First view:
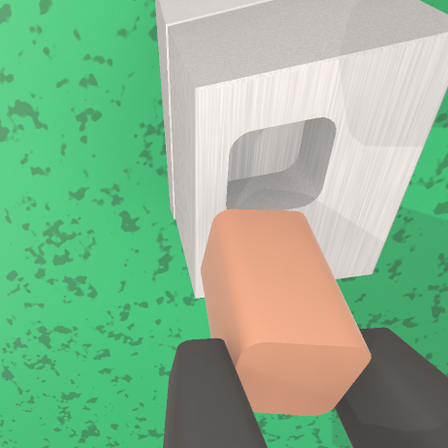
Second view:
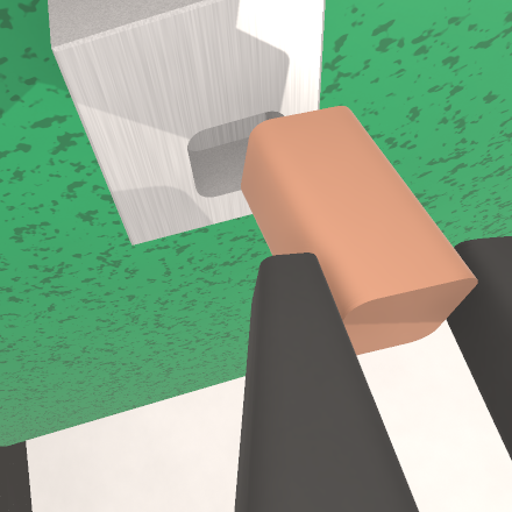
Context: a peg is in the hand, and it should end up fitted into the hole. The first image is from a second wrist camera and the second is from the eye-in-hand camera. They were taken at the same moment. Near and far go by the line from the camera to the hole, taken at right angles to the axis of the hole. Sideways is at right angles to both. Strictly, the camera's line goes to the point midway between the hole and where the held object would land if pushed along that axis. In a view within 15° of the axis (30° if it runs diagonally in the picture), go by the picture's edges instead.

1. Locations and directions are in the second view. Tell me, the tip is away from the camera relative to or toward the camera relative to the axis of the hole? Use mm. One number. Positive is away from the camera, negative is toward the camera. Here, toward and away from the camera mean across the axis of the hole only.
-6.0
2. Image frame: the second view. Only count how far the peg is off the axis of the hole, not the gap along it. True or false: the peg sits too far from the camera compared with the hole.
False
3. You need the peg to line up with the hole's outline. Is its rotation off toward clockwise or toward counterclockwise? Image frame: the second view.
It's off toward clockwise.
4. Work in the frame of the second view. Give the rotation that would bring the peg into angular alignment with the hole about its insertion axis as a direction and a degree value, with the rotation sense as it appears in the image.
anticlockwise 11 deg
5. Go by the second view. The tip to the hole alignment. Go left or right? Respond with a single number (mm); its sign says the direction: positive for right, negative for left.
-7.7
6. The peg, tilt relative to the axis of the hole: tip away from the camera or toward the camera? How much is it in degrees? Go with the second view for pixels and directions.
toward, 3°
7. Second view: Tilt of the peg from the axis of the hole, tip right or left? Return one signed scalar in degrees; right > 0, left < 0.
-4
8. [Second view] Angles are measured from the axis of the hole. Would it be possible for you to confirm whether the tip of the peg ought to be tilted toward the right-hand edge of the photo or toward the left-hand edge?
It ought to be tilted toward the right-hand edge.
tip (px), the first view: (250, 247)
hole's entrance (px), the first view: (277, 171)
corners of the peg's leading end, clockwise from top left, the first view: (215, 208), (311, 211), (280, 282), (197, 278)
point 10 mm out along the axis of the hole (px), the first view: (296, 205)
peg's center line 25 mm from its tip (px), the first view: (283, 361)
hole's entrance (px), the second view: (239, 157)
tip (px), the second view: (293, 153)
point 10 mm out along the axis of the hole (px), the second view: (255, 200)
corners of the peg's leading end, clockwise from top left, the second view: (251, 122), (356, 102), (328, 178), (238, 197)
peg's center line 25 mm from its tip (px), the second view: (379, 298)
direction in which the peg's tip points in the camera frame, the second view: [-0.22, -0.78, 0.59]
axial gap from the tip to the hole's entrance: 9.5 mm
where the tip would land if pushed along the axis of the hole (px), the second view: (273, 112)
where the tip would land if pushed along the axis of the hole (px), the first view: (237, 215)
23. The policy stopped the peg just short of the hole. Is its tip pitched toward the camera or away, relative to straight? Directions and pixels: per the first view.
Its tip is pitched away from the camera.
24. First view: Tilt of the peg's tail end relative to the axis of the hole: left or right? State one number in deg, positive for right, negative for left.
-3
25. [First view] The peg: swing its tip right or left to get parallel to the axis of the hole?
left
